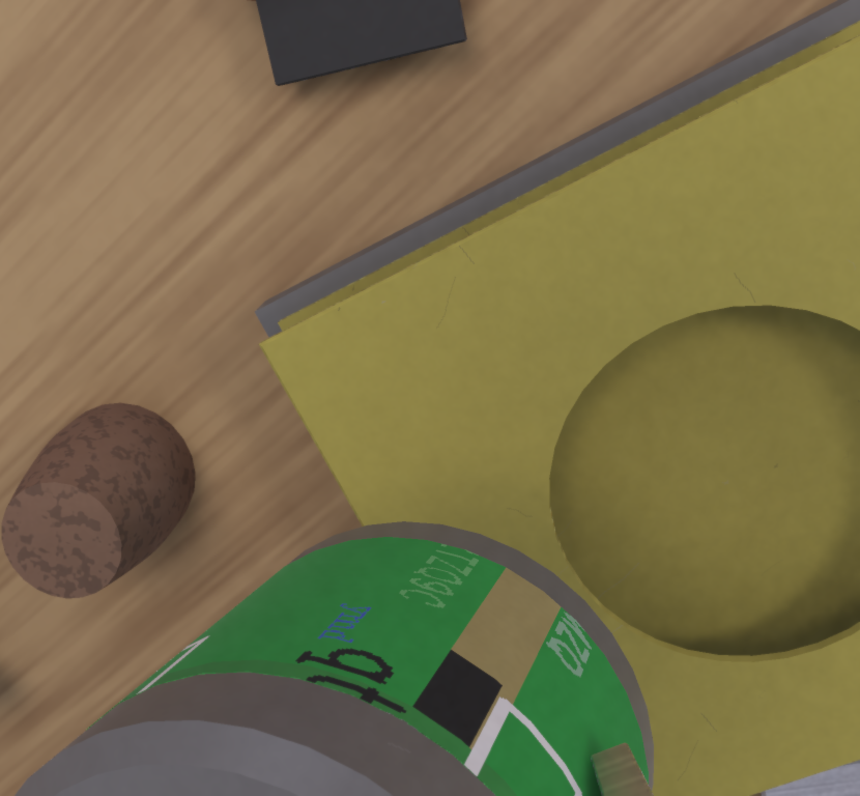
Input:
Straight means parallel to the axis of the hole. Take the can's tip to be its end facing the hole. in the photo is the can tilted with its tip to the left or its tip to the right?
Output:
right
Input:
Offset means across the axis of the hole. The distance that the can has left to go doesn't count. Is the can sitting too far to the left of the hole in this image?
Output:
Yes
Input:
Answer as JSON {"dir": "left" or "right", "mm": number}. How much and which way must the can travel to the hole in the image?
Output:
{"dir": "right", "mm": 36.3}
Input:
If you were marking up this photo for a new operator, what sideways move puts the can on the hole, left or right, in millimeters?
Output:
Right, 36.3 mm
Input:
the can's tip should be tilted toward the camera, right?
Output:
yes
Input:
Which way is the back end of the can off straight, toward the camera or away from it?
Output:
Toward the camera, by 7°.
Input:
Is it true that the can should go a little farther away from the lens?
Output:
No
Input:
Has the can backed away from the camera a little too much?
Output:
Yes
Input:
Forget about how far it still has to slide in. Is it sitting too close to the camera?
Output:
No
